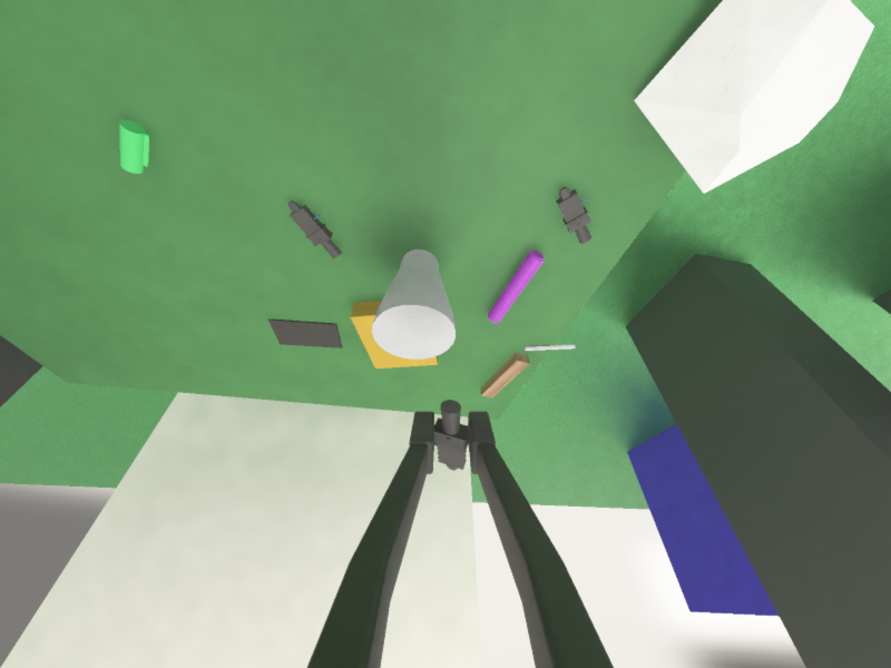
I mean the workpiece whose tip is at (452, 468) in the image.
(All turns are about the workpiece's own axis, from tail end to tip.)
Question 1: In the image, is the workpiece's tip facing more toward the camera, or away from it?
Away

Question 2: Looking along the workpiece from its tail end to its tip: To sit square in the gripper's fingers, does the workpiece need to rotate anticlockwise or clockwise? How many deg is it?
20 degrees anticlockwise
